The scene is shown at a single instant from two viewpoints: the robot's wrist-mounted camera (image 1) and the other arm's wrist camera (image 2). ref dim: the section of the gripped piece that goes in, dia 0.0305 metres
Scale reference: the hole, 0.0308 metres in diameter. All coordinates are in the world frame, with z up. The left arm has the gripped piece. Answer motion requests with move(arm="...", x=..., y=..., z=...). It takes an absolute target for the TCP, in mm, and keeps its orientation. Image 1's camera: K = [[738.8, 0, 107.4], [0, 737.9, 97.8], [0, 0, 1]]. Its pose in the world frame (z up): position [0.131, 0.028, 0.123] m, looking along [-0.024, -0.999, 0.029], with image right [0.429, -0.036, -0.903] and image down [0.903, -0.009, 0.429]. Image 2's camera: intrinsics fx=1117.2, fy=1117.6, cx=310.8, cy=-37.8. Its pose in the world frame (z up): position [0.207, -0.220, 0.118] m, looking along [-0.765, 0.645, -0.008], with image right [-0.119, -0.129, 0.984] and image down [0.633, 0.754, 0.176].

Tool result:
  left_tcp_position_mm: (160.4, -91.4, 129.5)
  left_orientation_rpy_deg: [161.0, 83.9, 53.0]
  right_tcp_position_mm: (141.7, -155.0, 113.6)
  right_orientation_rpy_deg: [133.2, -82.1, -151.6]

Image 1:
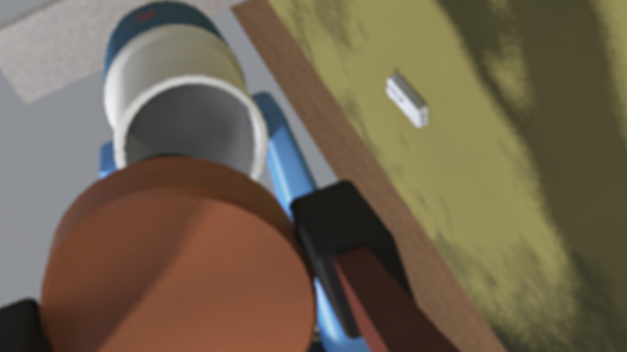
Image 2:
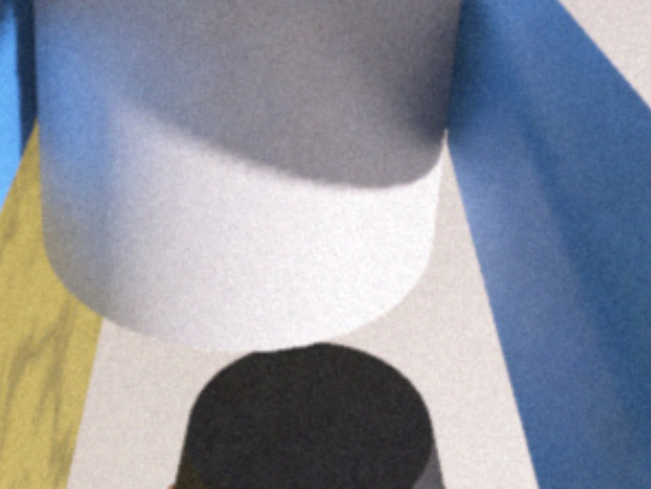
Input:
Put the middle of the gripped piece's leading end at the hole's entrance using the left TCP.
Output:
move(arm="left", x=153.4, y=-111.6, z=119.6)
